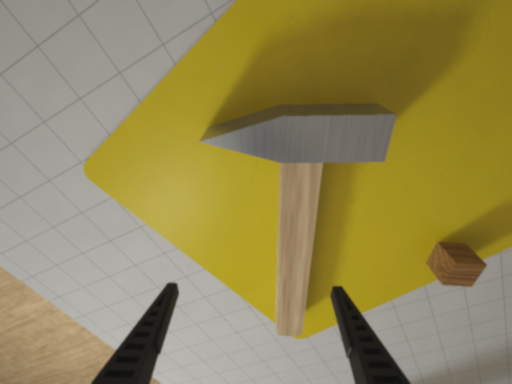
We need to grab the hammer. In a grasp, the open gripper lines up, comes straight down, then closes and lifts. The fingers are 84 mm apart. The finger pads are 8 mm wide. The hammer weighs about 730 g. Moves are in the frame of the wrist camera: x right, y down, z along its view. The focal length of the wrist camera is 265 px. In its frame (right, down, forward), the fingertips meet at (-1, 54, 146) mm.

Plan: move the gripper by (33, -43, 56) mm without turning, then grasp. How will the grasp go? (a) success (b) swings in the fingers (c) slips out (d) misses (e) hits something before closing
b

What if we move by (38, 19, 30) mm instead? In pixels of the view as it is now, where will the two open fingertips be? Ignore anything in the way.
(249, 300) and (376, 303)

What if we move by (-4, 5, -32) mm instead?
(146, 327) and (342, 331)

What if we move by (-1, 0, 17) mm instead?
(185, 277) and (322, 280)

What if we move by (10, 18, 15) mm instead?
(202, 308) and (341, 311)
